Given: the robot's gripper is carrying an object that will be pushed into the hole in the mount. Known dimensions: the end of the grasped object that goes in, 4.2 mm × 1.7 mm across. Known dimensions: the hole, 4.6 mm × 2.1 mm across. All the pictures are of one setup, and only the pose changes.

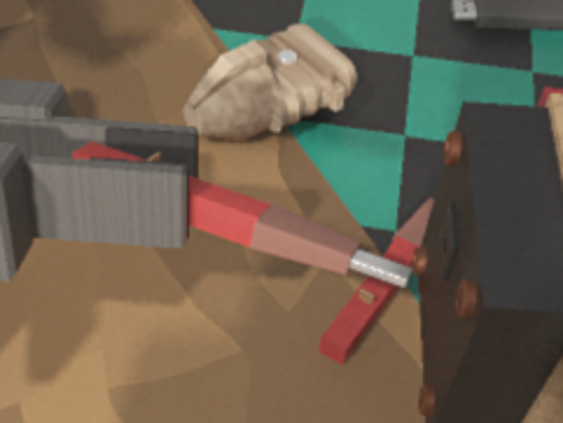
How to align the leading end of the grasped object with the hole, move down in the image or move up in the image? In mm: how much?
6.6 mm up

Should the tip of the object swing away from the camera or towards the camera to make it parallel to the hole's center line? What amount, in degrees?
14 deg away

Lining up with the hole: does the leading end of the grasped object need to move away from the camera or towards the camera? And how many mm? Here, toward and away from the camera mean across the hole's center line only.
1.8 mm towards

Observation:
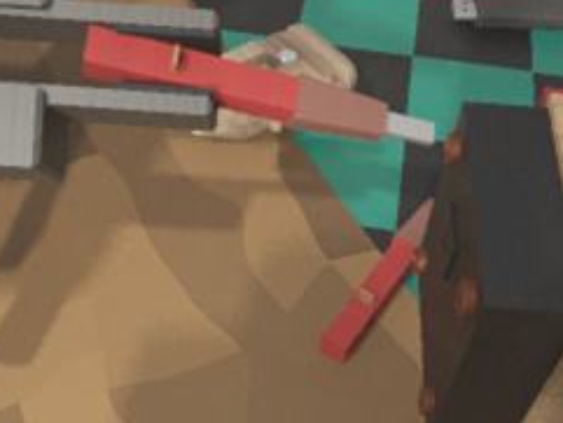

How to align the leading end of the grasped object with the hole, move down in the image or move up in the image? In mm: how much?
18.3 mm down

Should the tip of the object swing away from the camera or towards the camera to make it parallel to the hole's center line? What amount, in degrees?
13 deg towards

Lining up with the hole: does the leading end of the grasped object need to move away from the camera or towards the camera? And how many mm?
21.2 mm towards

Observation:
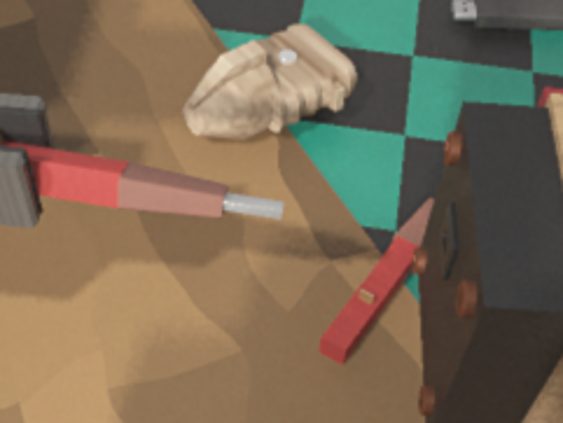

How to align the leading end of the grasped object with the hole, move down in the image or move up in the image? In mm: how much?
3.1 mm down

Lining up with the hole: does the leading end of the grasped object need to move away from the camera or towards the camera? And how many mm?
3.6 mm towards

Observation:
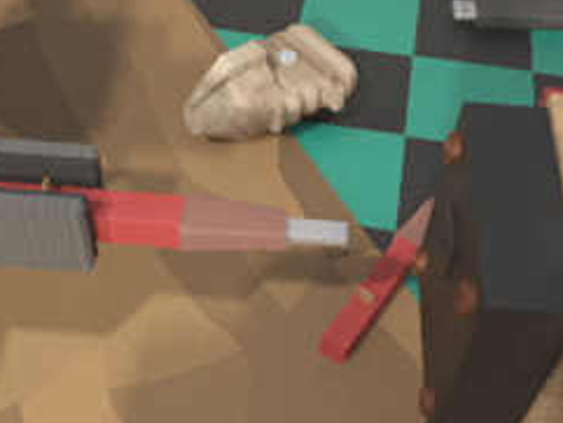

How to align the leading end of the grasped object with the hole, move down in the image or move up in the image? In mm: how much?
0.0 mm

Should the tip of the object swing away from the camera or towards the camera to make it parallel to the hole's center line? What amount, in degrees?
0 deg

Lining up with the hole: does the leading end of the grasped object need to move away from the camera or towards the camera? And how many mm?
0.0 mm

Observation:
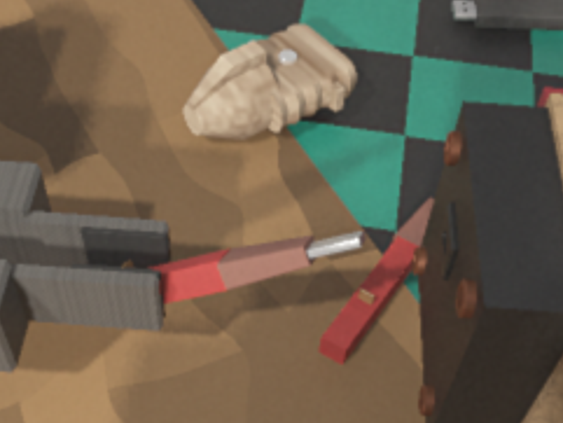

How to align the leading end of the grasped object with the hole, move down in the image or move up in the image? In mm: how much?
0.6 mm up

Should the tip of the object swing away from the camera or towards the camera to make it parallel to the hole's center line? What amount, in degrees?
25 deg away

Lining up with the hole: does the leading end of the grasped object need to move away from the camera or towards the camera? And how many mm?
9.4 mm towards

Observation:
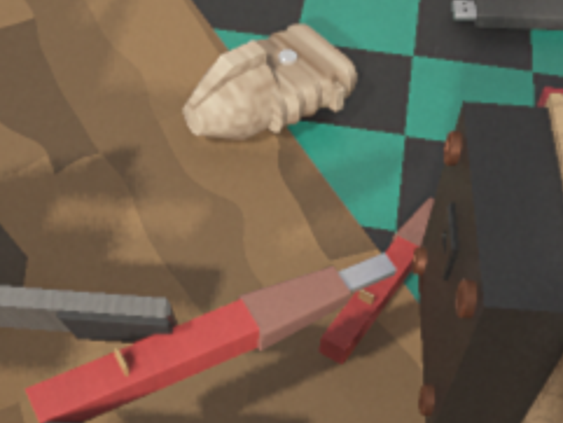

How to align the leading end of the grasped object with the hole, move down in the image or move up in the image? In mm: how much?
4.5 mm up

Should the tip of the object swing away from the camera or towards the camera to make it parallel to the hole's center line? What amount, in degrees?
21 deg towards

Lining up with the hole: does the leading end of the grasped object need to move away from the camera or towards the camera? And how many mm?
5.1 mm towards

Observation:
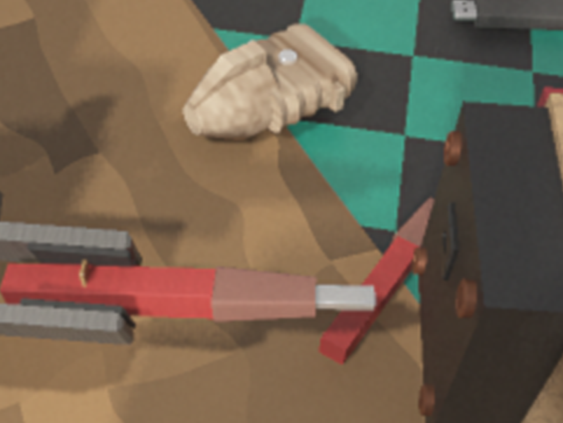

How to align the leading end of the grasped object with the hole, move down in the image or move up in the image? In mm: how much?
10.5 mm up

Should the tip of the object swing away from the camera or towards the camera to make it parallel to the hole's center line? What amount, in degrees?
3 deg away

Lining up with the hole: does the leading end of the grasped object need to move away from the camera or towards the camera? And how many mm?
2.7 mm towards

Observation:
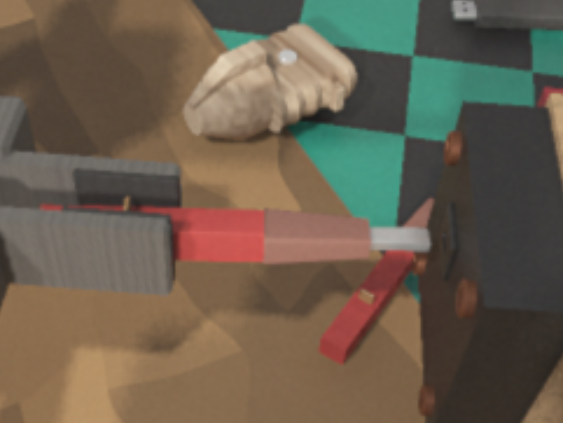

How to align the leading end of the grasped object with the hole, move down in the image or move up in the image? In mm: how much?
0.1 mm down

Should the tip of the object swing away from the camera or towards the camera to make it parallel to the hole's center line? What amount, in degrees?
2 deg towards

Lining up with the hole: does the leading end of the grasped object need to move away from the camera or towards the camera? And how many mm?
0.1 mm away
